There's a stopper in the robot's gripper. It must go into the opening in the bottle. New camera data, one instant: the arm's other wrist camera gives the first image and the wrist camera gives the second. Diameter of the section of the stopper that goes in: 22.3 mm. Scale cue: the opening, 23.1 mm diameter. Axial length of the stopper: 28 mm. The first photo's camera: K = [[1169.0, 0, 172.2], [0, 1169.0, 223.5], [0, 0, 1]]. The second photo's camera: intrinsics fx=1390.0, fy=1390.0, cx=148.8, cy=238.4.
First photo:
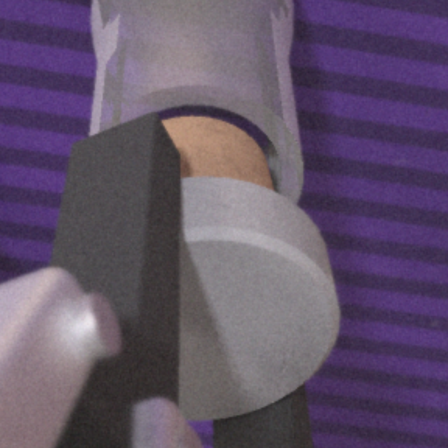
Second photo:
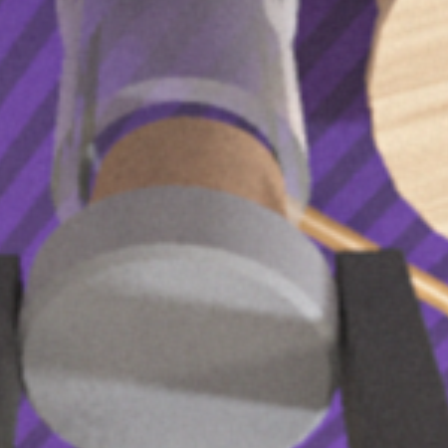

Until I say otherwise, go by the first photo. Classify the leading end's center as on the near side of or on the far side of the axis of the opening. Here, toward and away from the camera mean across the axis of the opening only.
near side

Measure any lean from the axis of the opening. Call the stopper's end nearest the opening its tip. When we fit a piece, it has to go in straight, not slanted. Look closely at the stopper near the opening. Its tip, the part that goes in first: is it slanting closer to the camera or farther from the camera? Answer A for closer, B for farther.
A

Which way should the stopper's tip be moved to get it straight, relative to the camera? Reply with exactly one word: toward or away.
away

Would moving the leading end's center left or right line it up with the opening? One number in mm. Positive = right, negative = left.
1

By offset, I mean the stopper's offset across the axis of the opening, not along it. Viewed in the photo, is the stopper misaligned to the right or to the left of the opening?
Left
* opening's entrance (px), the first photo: (194, 178)
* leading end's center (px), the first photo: (188, 181)
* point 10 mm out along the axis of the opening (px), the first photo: (195, 225)
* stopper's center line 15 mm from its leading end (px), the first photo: (196, 259)
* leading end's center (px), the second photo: (190, 195)
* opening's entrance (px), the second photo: (180, 188)
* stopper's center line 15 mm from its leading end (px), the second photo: (182, 285)
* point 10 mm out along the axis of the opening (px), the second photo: (181, 243)
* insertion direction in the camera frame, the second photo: [0.01, -0.62, 0.79]
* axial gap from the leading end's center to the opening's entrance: 2 mm
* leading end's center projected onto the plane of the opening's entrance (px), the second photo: (189, 185)
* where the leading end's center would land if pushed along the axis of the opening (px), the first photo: (188, 173)
